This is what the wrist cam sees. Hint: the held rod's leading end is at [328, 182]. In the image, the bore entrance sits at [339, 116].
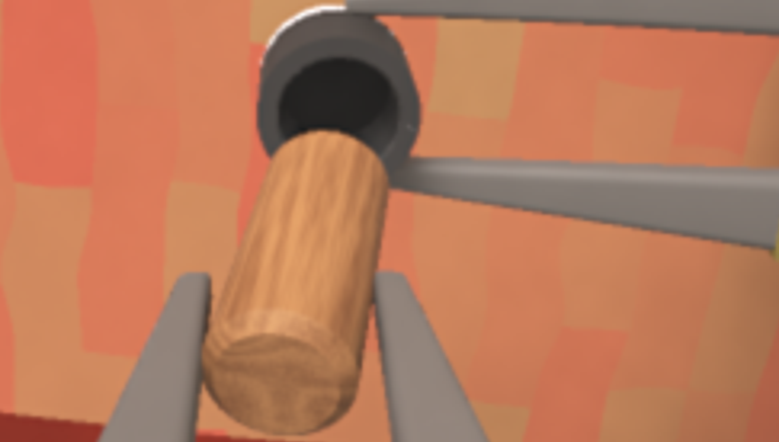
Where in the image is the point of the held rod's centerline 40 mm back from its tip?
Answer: [288, 335]

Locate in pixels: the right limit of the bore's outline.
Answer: [399, 111]

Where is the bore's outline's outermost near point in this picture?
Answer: [333, 59]

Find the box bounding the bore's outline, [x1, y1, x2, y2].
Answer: [279, 59, 399, 172]

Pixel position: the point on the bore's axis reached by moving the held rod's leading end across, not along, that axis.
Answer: [347, 184]

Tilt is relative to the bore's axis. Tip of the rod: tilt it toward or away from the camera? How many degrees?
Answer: Away, 5°

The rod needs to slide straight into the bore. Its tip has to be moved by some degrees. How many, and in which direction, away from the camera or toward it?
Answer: 5 degrees, away from the camera.

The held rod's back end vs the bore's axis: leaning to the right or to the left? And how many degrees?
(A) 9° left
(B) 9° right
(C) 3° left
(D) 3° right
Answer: A

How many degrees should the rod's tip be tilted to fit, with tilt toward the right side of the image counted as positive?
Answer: -9°

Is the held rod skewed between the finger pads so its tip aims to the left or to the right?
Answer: Right

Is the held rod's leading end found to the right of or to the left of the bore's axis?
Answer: Left

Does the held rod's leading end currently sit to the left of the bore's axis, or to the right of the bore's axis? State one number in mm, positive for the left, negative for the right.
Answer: 2.8
